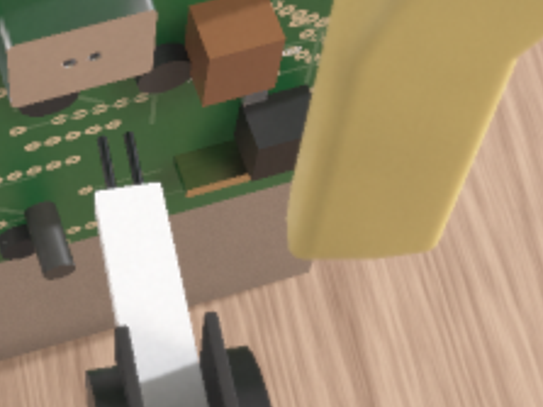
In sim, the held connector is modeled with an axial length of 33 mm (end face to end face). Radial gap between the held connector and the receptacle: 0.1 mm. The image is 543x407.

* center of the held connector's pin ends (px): (115,136)
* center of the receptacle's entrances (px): (82,60)
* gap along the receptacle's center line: 9.7 mm
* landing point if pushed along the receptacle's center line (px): (85,50)
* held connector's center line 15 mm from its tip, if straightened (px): (164,278)

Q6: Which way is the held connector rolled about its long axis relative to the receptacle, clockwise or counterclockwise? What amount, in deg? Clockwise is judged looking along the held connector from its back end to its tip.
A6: Can't tell exactly from this view: probably between 9° clockwise and 21° counterclockwise. A closer look or another angle would help.

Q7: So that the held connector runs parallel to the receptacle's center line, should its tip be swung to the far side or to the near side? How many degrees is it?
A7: near side, 7°

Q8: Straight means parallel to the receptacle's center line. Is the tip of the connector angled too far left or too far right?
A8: Too far right

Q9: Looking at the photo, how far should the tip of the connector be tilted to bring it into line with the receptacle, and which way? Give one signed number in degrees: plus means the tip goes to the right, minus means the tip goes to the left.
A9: -7°
